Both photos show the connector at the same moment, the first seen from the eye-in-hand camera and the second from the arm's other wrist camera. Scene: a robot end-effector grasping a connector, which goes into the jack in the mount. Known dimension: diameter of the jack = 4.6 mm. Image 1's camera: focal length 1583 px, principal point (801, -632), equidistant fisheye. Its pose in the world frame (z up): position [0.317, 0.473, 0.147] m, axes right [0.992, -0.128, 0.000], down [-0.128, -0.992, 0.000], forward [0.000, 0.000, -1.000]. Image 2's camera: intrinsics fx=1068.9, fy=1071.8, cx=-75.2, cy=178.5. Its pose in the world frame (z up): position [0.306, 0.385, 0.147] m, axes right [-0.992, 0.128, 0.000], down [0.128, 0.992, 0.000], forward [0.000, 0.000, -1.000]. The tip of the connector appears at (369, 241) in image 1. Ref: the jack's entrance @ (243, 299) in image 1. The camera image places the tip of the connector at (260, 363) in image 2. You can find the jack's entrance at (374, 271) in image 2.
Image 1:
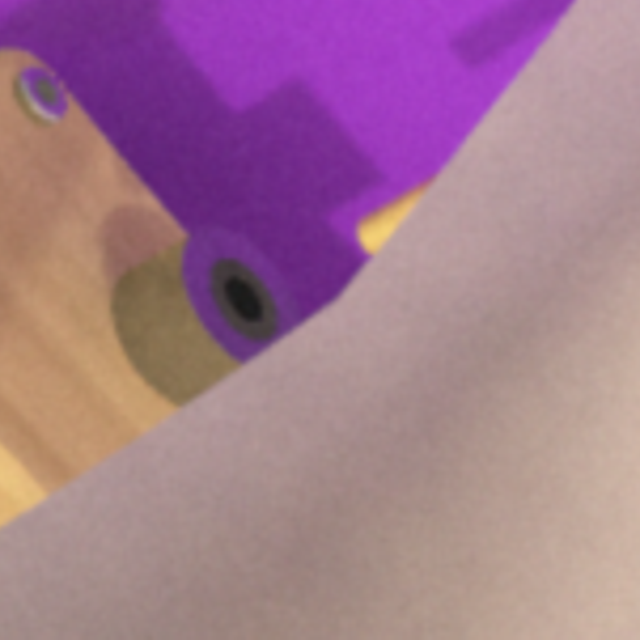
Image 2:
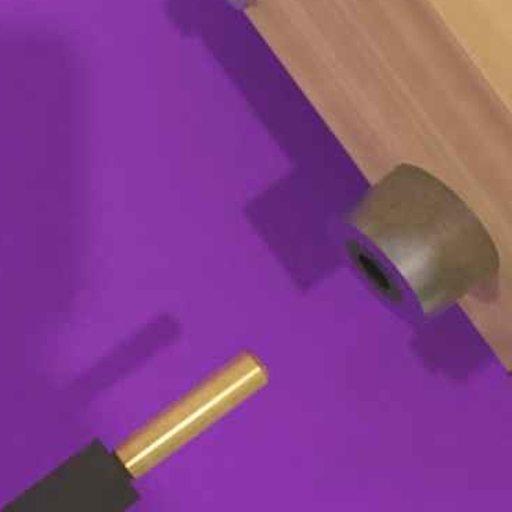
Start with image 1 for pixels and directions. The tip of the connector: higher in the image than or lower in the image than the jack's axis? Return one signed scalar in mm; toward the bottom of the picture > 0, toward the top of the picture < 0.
0.9
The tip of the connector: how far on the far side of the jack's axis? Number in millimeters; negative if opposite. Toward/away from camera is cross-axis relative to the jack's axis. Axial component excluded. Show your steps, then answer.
Image 1: tip at (369, 241), jack at (243, 299)
Image 2: tip at (260, 363), jack at (374, 271)
Let g be the gap along the axis, d the offset away from image 1's camera, and s the offset downward in image 1
s ≈ 0.9 mm
In image 1 it looks 11.5 mm out along the axis: 0.81 g + 0.58 d = 11.5
In image 2 it looks 0.6 mm across the axis (down is positive): -0.58 d - 0.81 s = 0.6
Solving: g = 15.8 mm, d = -2.3 mm
=> -2.3
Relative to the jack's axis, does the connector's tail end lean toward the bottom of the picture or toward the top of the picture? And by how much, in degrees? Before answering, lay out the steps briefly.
Tip at (369, 241)
10 mm back along its center line: (461, 187)
If it were straight, that would be at (461, 187)
The difference has a component of 0.0 px toward the bottom of the picture
At about 12.59 px/mm, that's 0.0 / 12.59 = 0.0 mm
Its tail end leans asin(0.0 / 10) = 0° that way
=> 0 degrees
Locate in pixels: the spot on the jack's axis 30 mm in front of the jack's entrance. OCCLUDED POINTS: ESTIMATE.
(506, 148)
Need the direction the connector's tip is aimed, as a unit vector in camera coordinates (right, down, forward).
[-0.81, 0.59, 0.00]
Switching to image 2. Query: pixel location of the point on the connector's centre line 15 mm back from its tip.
(143, 450)
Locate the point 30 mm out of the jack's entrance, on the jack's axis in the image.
(145, 440)
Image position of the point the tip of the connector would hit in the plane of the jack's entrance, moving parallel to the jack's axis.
(383, 272)
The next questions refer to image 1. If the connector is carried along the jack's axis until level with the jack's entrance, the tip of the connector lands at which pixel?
(235, 315)
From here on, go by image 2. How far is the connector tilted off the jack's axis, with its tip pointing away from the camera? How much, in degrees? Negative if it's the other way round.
0
